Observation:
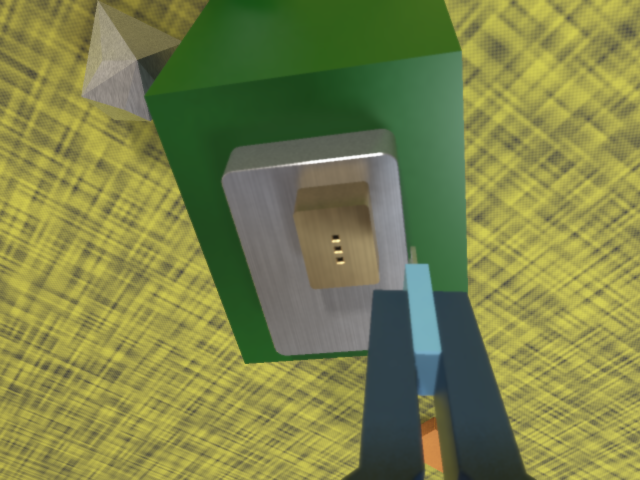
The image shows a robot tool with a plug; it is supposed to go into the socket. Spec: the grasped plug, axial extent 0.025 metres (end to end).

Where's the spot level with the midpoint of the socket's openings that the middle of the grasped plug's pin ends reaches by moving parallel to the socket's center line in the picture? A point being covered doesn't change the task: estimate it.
(410, 244)
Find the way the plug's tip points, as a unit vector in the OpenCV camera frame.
[0.06, -0.58, 0.81]
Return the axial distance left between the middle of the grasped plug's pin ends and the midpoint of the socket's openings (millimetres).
4
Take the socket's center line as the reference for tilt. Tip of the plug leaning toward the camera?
No
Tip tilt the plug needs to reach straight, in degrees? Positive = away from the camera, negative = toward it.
-3°
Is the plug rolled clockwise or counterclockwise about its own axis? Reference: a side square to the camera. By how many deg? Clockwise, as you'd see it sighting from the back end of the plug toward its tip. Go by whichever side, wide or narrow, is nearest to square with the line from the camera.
9° clockwise
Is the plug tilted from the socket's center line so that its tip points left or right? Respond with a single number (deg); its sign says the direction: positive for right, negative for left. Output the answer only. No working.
0
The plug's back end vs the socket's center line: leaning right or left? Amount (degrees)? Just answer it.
0°
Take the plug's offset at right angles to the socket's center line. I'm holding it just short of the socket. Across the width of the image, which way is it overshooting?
To the right.
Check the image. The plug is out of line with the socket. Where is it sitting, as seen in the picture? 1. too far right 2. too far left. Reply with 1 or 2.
1
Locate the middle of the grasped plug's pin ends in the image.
(411, 260)
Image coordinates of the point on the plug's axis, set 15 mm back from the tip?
(418, 322)
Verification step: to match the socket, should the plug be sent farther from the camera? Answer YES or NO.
YES
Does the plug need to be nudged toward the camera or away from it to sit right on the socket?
Away from it
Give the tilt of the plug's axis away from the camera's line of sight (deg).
38
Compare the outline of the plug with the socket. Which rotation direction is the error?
Clockwise
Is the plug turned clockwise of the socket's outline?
Yes.
